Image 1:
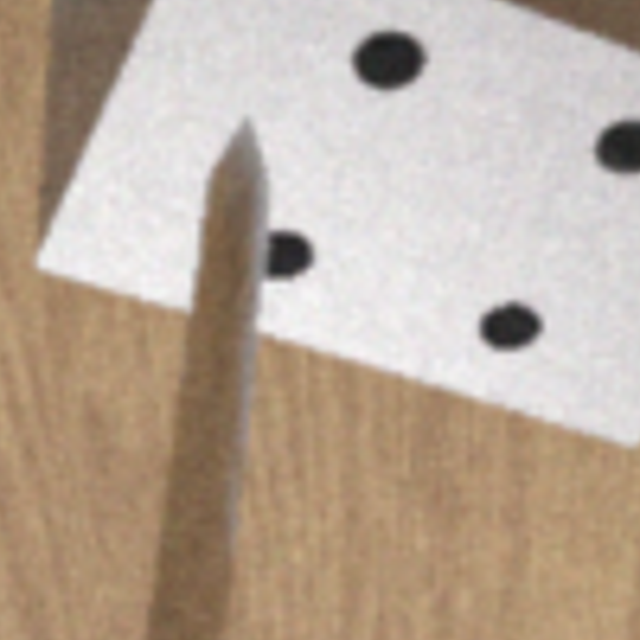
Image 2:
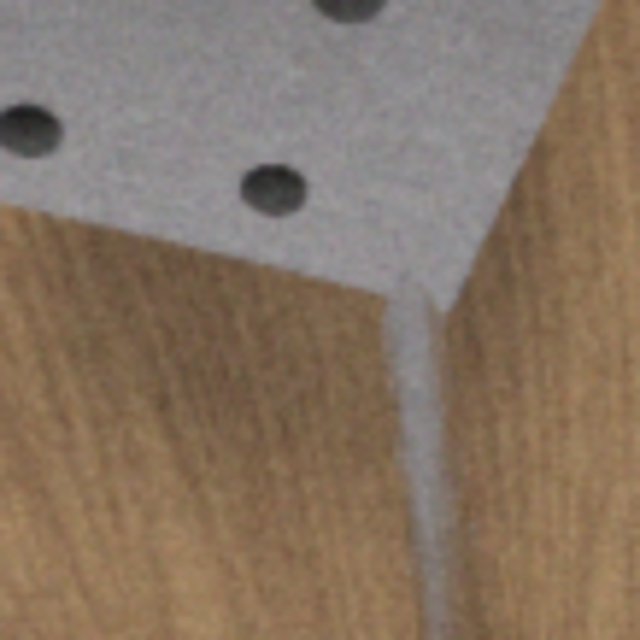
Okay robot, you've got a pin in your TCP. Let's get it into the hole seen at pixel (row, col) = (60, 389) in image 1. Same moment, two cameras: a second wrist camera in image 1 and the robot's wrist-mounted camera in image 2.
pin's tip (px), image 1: (246, 119)
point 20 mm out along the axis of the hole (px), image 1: (413, 225)
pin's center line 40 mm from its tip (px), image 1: (194, 565)
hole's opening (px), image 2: (274, 190)
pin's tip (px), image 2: (405, 269)
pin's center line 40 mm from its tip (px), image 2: (450, 614)
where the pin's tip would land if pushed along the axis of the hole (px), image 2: (408, 197)
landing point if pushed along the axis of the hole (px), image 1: (241, 46)
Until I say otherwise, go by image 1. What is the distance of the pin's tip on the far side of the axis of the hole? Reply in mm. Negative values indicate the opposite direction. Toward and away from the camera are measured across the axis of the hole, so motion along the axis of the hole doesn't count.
-2.5
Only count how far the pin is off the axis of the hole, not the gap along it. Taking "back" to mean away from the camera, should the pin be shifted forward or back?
back
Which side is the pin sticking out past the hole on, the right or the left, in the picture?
left
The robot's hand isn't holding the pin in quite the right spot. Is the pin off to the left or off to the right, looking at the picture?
It's off to the left.
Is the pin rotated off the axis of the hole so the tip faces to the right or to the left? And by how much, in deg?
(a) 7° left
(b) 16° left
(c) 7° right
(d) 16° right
c
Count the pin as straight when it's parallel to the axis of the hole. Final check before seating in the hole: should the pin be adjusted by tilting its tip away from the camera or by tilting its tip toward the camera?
It should be adjusted by tilting its tip 5° away from the camera.
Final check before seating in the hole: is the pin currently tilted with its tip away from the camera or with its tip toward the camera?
It is tilted with its tip 5° toward the camera.
